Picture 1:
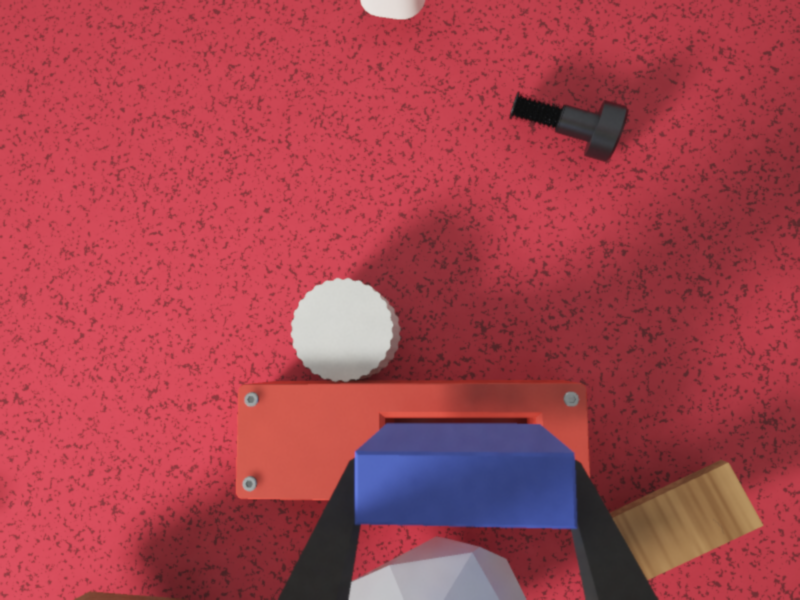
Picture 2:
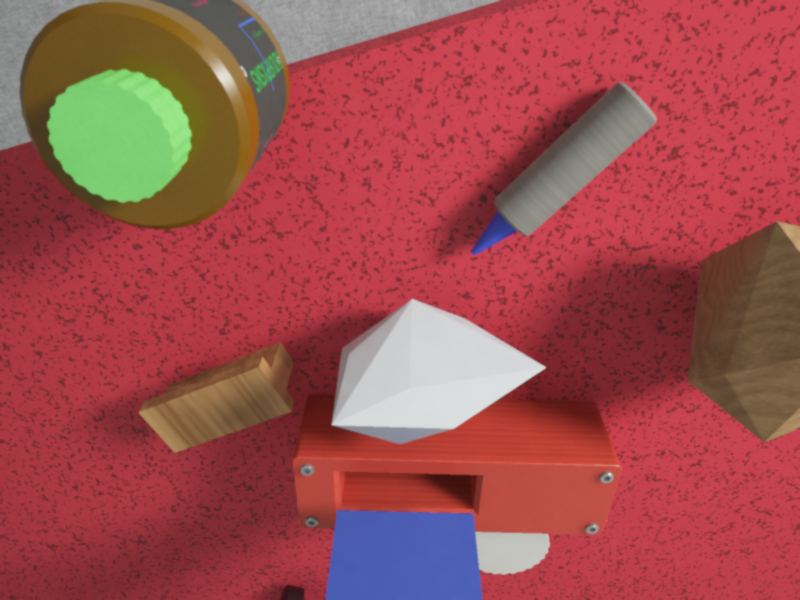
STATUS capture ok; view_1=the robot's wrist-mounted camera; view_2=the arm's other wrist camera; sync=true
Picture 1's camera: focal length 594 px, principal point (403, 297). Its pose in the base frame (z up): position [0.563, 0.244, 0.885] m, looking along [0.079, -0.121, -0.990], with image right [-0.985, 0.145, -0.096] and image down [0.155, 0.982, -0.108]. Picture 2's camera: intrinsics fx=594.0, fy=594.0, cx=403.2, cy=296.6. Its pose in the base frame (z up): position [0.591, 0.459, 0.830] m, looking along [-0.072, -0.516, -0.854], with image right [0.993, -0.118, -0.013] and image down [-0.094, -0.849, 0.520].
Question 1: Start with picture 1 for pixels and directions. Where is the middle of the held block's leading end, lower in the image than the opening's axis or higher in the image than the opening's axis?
higher
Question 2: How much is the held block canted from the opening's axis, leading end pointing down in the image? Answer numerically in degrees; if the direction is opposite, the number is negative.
0
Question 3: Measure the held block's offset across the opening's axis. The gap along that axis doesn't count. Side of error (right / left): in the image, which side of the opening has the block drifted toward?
Right
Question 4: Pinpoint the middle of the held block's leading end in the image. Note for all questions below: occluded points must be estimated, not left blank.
(462, 448)
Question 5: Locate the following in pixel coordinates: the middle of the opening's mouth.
(460, 446)
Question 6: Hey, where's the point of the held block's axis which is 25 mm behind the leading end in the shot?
(463, 462)
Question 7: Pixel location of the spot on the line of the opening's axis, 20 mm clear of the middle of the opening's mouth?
(460, 455)
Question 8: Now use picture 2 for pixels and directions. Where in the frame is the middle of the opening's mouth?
(407, 494)
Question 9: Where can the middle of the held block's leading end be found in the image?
(404, 525)
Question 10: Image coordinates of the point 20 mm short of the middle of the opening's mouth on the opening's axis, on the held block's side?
(407, 538)
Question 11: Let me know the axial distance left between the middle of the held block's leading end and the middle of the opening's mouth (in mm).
13.3 mm
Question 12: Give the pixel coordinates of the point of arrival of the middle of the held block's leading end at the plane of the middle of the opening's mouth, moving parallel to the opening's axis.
(405, 496)
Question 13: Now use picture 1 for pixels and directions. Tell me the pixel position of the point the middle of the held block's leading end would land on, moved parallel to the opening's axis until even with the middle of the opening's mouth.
(462, 443)
